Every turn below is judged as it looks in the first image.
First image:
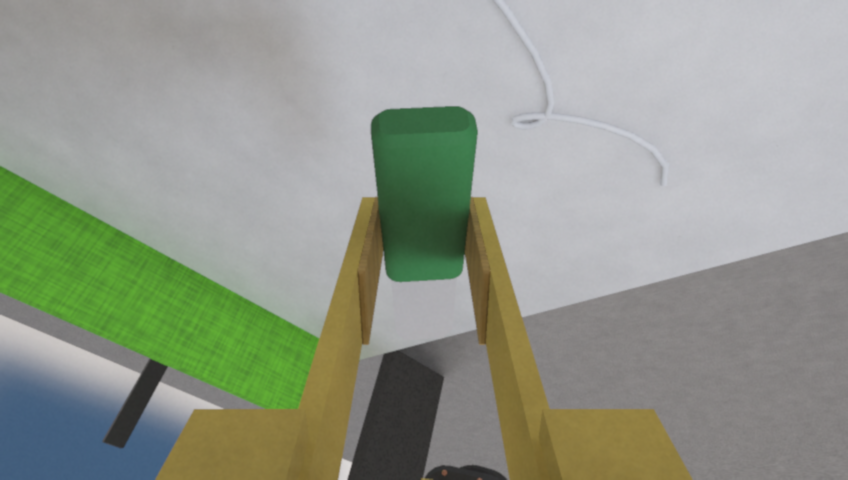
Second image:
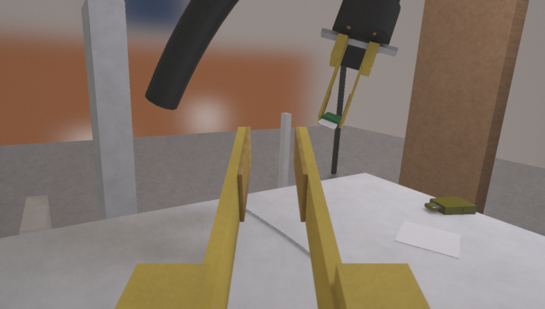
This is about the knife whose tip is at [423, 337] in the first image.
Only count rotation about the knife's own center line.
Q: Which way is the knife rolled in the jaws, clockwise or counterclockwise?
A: counterclockwise
